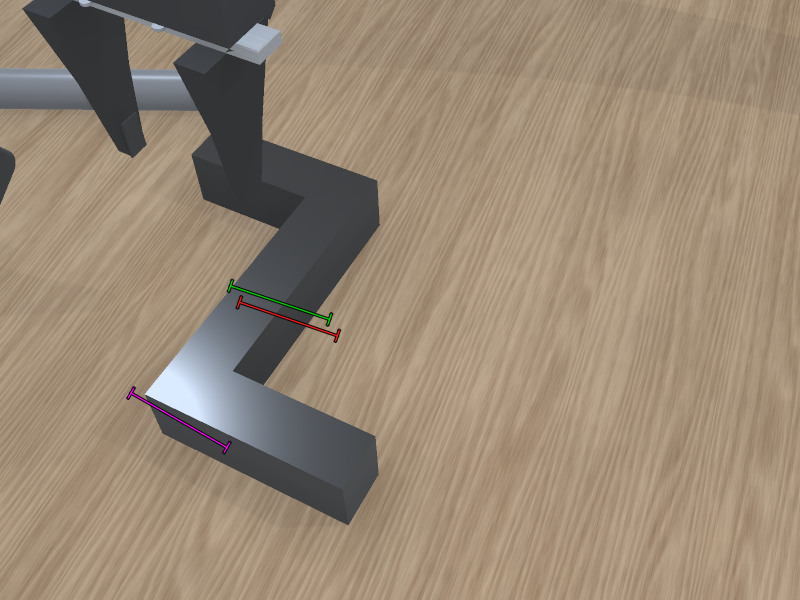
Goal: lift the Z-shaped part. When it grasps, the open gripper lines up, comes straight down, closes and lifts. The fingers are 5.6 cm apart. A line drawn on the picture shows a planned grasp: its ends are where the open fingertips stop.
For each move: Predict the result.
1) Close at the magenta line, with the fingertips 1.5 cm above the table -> A finger hits the Z-shaped part on the way in.
